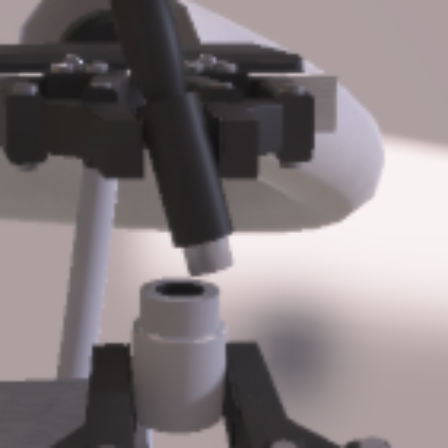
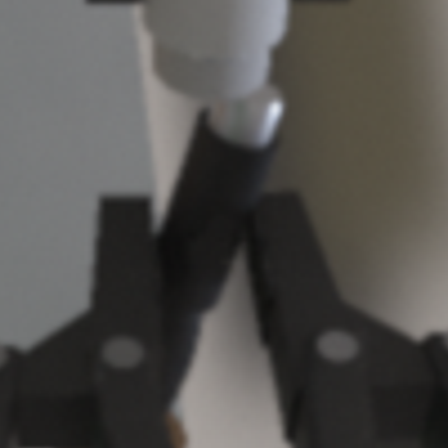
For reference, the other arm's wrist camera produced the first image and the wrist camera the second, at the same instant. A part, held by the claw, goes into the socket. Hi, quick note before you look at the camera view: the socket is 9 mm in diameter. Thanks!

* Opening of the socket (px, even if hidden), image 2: (209, 66)
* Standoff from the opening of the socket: 3.5 mm
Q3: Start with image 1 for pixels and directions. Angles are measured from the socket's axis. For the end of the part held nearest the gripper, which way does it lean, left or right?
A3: left
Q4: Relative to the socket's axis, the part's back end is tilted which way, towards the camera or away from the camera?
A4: Away
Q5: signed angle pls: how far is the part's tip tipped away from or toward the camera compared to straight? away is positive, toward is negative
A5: -6°
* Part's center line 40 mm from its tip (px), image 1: (151, 46)
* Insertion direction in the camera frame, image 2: [-0.03, -0.79, -0.61]
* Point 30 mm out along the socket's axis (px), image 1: (182, 118)
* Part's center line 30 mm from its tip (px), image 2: (182, 284)
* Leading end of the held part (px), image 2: (252, 90)
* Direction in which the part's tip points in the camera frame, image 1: [0.27, 0.95, 0.17]
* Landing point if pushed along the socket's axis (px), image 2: (254, 66)
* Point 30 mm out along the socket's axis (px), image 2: (195, 249)
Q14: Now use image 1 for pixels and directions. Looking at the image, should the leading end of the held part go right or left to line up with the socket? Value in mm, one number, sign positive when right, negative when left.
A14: -5.4
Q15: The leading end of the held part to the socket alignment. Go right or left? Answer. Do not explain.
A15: Left
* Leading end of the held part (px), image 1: (211, 269)
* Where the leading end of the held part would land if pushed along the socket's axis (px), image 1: (211, 288)
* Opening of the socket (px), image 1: (180, 289)
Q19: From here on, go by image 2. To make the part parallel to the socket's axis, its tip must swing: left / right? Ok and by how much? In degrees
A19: Left, 13 degrees
